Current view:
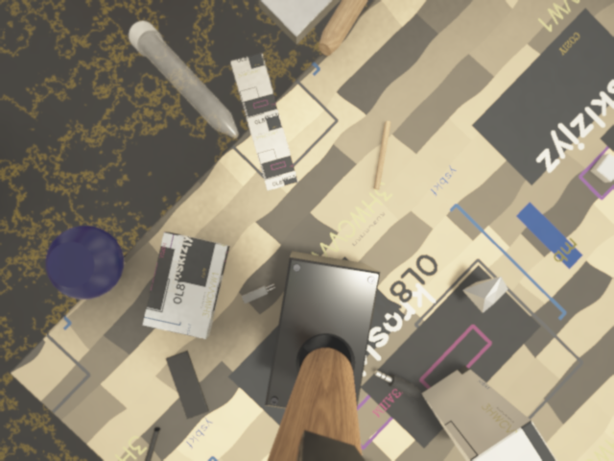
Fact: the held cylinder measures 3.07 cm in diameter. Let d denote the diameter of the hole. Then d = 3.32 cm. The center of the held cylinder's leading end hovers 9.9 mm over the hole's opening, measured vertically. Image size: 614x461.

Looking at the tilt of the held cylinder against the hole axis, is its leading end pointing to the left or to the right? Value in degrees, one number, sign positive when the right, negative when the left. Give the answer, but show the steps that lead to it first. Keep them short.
Leading end at [326, 374]
50 mm back along its center line: [320, 428]
If it were straight, that would be at [338, 444]
The difference has a component of 15.7 px to the left
At about 2.53 px/mm, that's 15.7 / 2.53 = 6.2 mm
Its back end leans asin(6.2 / 50) = 7° that way, so its leading end points to the right
Answer: 7
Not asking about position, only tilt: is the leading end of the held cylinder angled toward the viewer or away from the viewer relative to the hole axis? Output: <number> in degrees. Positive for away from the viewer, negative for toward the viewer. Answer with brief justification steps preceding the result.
Leading end at [326, 374]
50 mm back along its center line: [320, 428]
If it were straight, that would be at [338, 444]
The difference has a component of 17.6 px toward the viewer
At about 2.51 px/mm, that's 17.6 / 2.51 = 7.0 mm
Its back end leans asin(7.0 / 50) = 8° that way, so its leading end points away from the viewer
Answer: 8
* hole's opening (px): [325, 362]
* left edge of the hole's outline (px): [299, 367]
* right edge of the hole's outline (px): [351, 358]
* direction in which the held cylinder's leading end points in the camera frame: [0.13, 0.11, 0.99]
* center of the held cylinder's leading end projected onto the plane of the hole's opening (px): [325, 365]
